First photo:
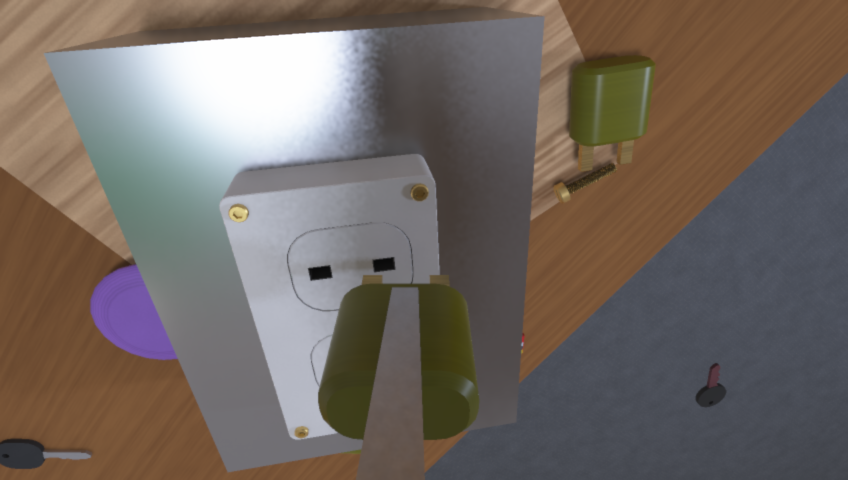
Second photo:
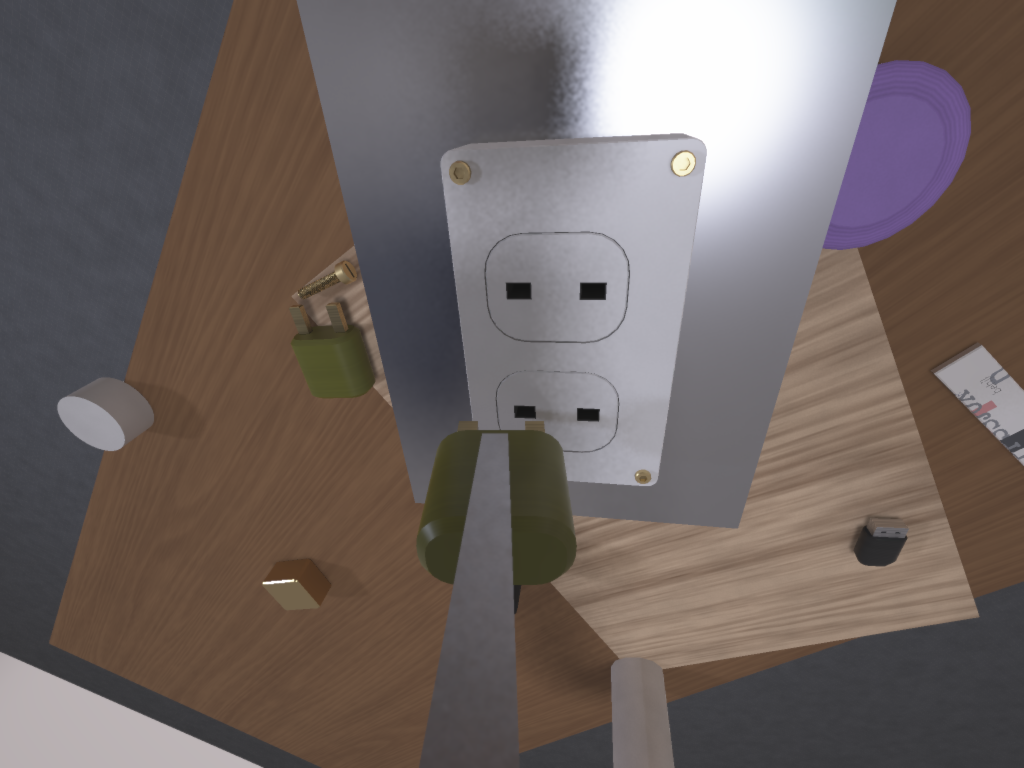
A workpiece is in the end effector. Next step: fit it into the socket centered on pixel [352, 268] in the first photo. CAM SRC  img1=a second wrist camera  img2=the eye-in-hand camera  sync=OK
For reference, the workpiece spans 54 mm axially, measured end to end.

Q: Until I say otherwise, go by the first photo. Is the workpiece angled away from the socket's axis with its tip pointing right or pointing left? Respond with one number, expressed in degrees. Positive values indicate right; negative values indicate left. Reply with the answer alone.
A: 9
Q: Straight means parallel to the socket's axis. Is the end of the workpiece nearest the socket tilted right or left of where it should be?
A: right
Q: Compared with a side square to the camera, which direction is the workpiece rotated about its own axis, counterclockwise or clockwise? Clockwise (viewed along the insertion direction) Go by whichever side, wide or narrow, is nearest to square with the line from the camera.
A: Counterclockwise
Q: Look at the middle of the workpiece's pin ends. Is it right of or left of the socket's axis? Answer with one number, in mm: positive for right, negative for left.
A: 17.6
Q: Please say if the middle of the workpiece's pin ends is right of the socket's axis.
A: Yes
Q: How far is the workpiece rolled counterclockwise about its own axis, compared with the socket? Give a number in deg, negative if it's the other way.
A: -3
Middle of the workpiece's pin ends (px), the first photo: [406, 278]
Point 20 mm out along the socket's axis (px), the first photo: [353, 303]
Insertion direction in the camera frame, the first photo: [-0.15, -0.48, 0.86]
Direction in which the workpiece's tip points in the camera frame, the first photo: [0.00, -0.51, 0.86]
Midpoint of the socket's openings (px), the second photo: [556, 413]
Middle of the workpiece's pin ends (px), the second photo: [501, 425]
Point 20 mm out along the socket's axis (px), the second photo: [551, 450]
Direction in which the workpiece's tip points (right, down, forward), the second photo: [0.00, -0.51, 0.86]
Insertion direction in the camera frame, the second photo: [0.15, -0.53, 0.84]
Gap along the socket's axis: 9.3 mm
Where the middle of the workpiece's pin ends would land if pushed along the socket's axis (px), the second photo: [506, 409]
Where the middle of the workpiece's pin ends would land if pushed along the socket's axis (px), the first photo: [402, 264]
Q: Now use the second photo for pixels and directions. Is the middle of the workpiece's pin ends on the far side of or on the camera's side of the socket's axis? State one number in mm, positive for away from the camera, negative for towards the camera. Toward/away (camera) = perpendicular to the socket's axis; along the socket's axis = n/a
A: 2.9
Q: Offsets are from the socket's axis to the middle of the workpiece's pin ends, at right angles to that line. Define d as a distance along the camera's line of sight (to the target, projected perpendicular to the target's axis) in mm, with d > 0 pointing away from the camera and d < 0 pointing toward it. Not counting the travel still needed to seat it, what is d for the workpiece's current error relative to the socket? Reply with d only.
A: 2.9
